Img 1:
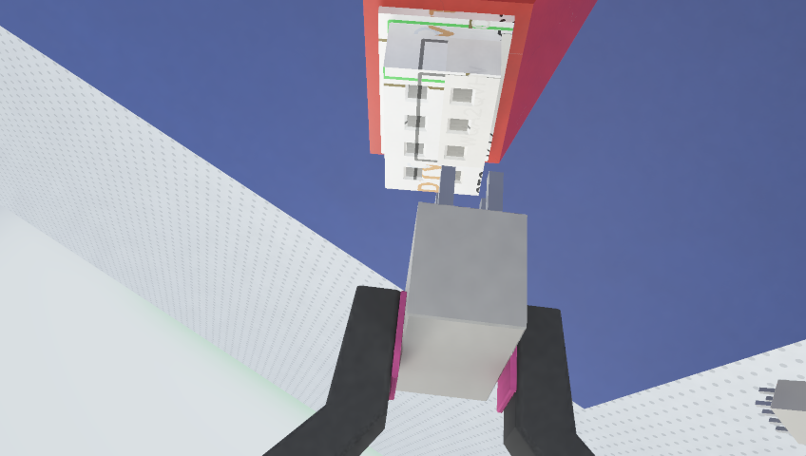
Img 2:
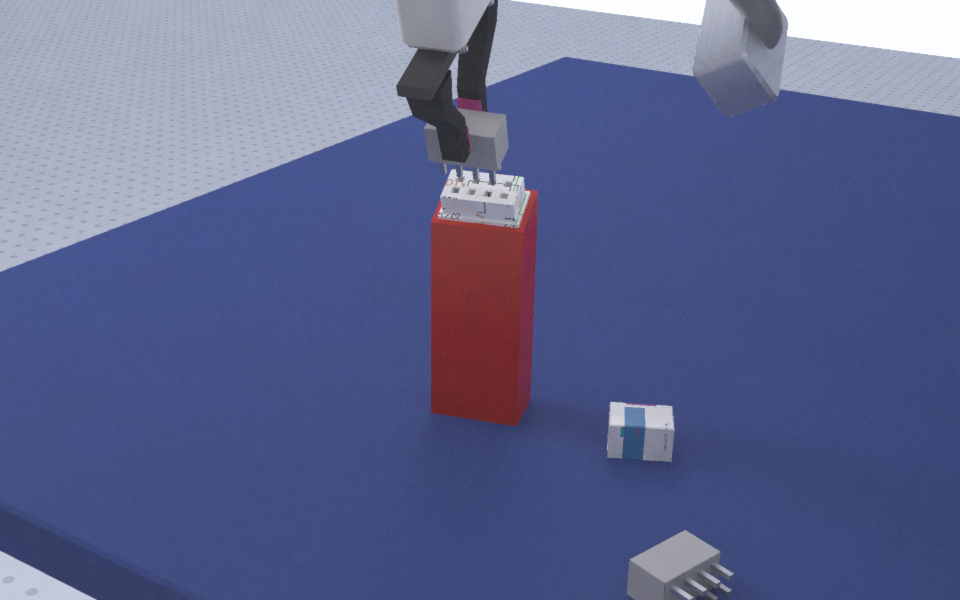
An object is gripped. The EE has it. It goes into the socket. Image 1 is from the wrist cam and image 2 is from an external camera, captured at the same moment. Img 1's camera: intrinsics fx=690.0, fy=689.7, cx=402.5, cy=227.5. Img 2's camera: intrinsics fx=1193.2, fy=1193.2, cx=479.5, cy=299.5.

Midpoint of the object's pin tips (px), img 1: (461, 211)
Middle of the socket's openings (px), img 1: (436, 138)
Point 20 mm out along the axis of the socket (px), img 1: (429, 226)
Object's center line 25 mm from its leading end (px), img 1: (453, 338)
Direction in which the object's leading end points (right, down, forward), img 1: [0.10, -0.84, 0.53]
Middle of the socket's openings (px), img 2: (482, 186)
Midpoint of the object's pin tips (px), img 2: (471, 171)
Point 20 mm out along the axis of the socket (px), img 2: (477, 154)
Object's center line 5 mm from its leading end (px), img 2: (469, 162)
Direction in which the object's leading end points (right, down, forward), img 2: [0.09, 0.68, 0.73]
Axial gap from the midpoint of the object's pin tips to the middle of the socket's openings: 14.8 mm
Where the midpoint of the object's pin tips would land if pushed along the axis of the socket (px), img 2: (474, 194)
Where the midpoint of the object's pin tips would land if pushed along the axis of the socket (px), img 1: (465, 148)
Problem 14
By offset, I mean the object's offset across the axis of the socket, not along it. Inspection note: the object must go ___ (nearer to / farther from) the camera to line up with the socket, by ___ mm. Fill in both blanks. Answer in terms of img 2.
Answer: Farther from, 4.6 mm
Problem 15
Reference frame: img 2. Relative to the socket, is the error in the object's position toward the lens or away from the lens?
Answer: Toward the lens
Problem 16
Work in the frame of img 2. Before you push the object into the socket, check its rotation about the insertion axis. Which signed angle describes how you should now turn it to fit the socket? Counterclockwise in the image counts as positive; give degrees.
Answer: +3°
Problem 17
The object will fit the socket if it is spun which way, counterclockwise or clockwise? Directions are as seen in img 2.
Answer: counterclockwise
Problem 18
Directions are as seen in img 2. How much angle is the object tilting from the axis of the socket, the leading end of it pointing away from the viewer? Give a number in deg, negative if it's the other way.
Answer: 0
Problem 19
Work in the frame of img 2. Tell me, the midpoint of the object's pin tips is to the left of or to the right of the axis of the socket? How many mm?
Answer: Left, 4.2 mm
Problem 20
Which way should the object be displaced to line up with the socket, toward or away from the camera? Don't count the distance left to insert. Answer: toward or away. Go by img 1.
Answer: toward
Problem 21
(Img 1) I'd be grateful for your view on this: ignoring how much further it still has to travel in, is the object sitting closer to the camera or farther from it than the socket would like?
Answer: farther
